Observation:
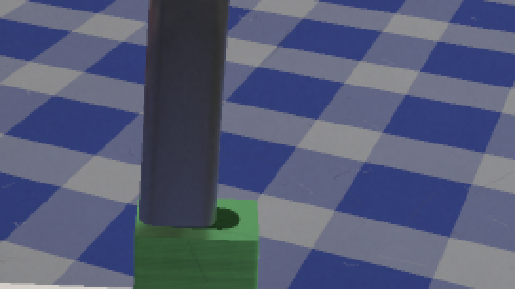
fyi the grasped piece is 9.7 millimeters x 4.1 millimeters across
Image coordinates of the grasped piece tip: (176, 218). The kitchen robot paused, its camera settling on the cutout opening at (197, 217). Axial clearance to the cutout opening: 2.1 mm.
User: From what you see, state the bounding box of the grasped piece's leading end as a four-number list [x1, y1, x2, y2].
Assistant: [138, 209, 215, 227]
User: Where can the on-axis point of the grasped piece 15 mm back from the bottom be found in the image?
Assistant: (183, 106)
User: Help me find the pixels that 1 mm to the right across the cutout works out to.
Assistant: 7.8
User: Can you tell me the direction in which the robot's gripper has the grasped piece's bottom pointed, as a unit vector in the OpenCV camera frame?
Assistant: [-0.05, 0.97, 0.22]
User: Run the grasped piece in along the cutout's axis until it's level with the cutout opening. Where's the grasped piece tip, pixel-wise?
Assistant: (176, 233)
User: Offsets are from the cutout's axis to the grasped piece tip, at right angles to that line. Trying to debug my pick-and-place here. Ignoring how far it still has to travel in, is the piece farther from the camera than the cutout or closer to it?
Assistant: Closer
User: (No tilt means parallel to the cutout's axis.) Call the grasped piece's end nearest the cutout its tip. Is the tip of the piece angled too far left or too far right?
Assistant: Too far left
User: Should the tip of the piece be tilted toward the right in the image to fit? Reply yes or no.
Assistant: yes
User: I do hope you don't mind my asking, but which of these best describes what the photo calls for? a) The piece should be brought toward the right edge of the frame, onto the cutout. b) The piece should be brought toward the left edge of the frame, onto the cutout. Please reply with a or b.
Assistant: a
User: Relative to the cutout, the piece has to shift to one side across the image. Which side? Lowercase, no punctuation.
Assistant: right
